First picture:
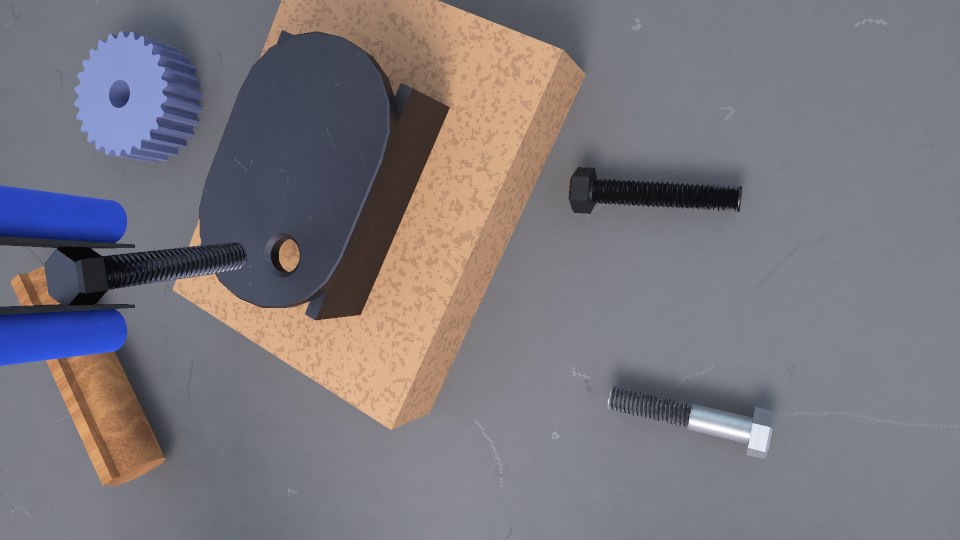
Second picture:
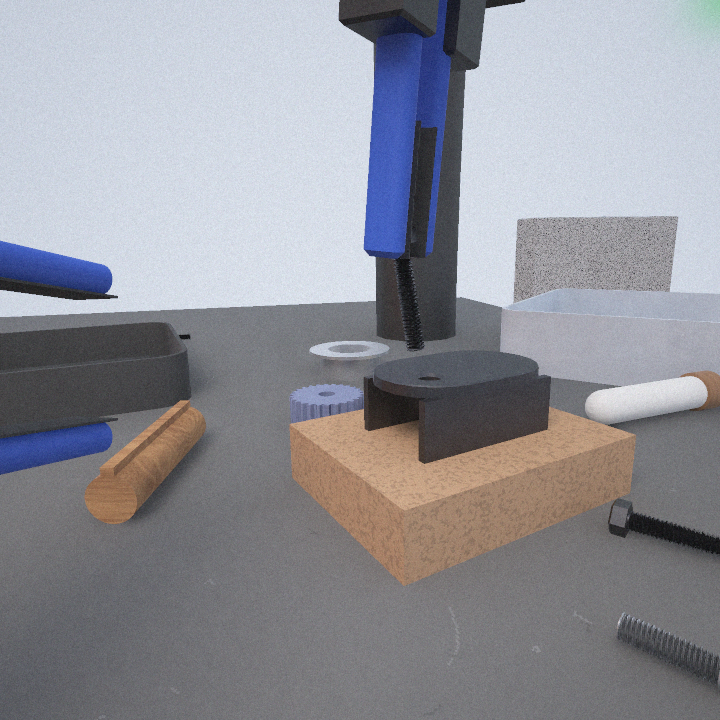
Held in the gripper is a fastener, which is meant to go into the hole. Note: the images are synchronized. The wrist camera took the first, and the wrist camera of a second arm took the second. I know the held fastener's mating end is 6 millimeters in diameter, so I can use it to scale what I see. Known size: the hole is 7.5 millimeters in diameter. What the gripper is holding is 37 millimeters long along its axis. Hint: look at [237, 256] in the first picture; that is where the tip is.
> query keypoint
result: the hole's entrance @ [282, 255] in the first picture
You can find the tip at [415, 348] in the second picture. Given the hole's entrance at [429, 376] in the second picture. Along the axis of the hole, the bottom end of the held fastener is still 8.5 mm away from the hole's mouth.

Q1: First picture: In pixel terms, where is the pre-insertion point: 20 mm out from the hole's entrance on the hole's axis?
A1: [216, 253]

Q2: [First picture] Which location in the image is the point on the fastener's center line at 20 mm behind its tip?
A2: [154, 266]

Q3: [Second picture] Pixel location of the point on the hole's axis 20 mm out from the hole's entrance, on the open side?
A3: [430, 313]

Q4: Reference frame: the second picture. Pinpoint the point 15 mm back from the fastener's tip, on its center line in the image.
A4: [408, 302]

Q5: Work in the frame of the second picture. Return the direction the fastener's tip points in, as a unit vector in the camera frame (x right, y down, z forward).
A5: [0.17, 0.95, 0.25]

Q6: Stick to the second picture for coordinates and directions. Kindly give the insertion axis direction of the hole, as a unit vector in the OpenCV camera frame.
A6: [0.02, 0.97, 0.23]

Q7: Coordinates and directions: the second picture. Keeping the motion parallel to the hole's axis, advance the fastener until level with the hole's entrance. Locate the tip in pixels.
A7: [415, 374]

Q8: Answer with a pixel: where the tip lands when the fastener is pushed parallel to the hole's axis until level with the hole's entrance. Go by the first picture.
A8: [263, 256]

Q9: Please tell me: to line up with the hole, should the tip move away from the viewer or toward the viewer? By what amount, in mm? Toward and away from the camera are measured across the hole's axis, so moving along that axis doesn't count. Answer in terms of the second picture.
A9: 2 mm toward

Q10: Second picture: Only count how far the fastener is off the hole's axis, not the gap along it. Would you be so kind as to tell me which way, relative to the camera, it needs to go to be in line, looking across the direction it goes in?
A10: Toward the camera

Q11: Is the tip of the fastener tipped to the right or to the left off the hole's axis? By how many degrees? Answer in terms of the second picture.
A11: 9° right

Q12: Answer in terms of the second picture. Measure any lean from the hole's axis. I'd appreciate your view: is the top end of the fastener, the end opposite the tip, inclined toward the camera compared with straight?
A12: Yes

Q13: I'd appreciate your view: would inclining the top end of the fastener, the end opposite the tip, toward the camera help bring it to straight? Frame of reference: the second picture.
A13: No

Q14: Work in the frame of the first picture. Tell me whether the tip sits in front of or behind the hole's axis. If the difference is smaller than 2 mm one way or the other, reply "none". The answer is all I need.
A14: Behind

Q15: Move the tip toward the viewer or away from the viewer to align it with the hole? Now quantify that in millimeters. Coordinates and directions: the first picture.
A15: 5 mm toward
